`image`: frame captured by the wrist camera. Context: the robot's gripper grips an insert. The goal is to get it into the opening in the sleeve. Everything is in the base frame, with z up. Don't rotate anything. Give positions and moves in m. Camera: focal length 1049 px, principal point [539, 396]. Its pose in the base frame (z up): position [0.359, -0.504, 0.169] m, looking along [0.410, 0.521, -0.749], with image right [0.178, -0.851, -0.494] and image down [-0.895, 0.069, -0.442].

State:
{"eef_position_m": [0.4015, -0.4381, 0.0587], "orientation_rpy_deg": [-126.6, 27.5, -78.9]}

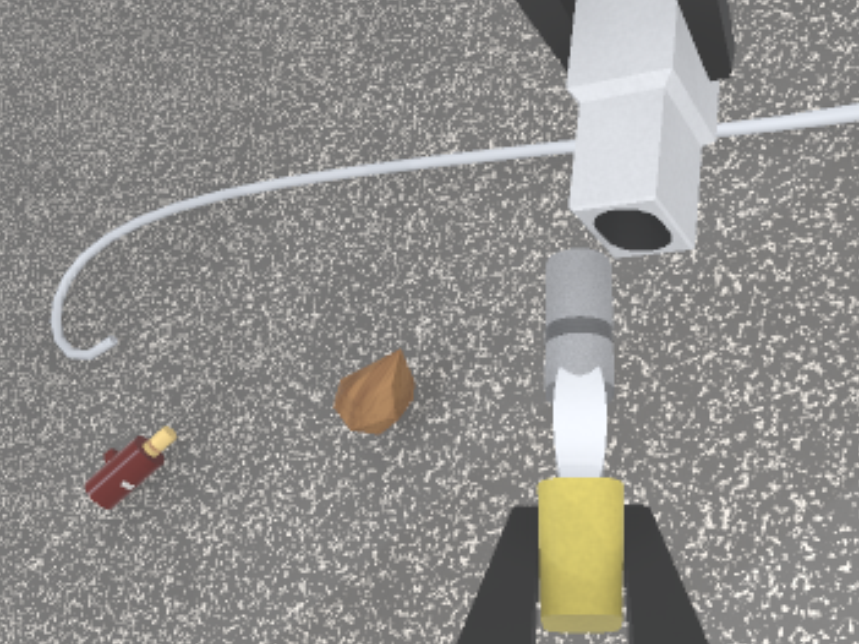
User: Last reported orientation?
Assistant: [-126.6, 27.5, -78.9]
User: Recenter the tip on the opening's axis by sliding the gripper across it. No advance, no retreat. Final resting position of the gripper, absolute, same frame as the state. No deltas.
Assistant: [0.4016, -0.4455, 0.0578]
